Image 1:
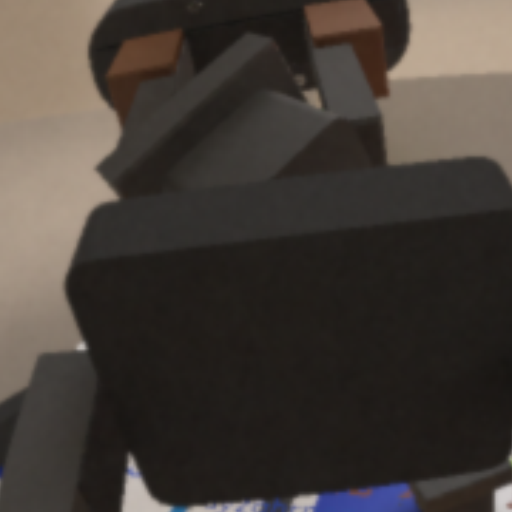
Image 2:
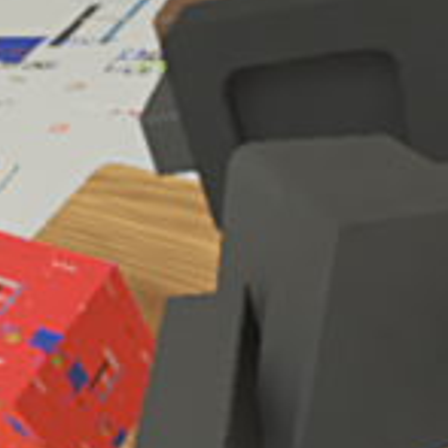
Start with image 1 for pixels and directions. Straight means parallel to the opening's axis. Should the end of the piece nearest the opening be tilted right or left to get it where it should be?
left

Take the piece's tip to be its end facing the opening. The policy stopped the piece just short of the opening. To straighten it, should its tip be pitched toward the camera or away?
Its tip should be pitched away from the camera.

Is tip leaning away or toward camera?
toward

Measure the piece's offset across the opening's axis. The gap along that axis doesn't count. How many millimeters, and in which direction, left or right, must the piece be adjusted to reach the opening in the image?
1 mm, left

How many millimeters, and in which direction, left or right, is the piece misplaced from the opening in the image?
1 mm, right

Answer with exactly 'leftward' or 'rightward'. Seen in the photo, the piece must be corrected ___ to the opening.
leftward
